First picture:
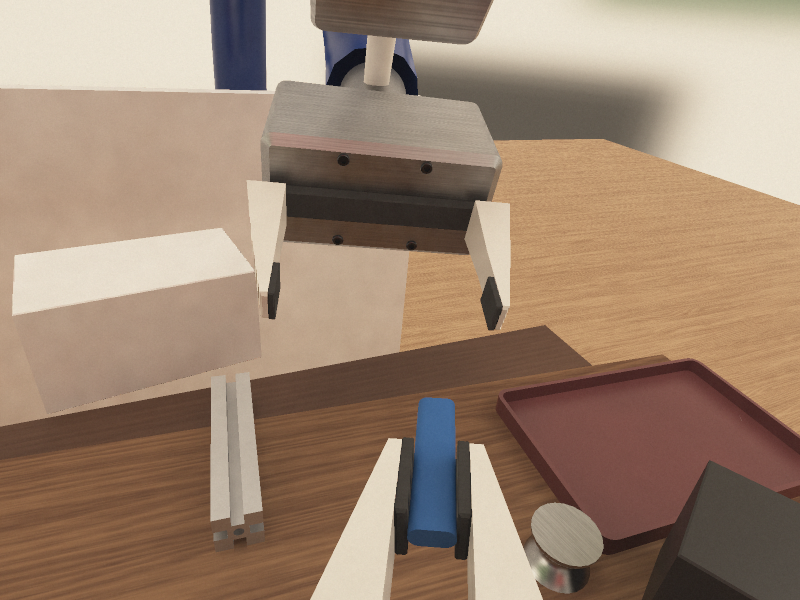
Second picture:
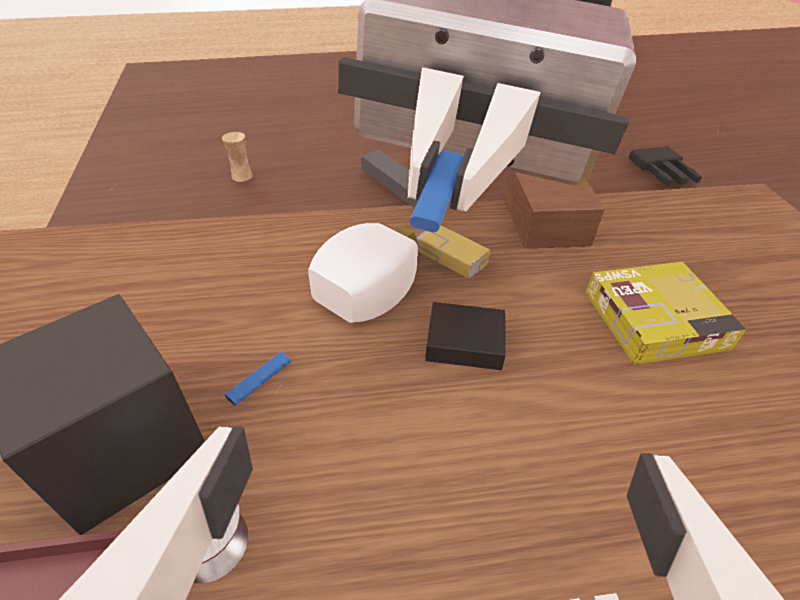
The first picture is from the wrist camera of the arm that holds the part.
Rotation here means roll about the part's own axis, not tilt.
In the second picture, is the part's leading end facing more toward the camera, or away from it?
Toward
